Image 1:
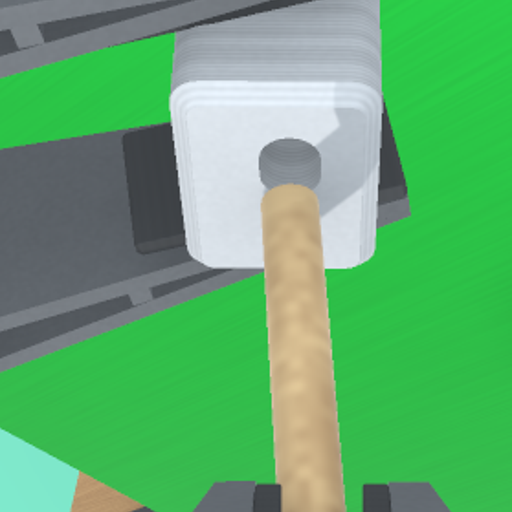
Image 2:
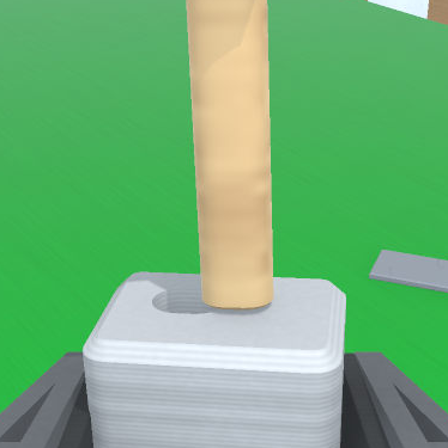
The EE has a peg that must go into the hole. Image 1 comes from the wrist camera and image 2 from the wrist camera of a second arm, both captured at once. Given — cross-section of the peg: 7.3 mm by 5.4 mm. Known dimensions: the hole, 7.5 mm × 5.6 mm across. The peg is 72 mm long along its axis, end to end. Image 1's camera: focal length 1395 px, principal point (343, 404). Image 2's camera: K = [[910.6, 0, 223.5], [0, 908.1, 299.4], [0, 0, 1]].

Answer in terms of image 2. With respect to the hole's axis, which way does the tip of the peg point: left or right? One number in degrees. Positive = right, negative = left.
+1

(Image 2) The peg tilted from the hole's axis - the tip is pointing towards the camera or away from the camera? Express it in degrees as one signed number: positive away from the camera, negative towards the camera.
-4

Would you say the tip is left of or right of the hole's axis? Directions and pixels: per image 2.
right

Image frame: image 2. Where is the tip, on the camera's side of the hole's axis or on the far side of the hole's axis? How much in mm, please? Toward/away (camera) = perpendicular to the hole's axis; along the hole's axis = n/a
camera's side, 1.0 mm
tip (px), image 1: (289, 208)
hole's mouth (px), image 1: (290, 167)
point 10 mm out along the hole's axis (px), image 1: (288, 253)
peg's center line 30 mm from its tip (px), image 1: (309, 481)
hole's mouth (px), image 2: (188, 301)
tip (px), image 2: (237, 300)
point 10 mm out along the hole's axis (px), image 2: (184, 209)
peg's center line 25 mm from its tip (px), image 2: (228, 47)
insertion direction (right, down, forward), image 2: [0.02, 0.89, 0.45]
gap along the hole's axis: 0.3 mm
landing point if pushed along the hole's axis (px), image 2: (237, 303)
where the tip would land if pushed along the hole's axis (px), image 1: (289, 205)

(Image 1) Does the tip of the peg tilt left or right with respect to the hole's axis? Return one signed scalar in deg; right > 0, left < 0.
-4
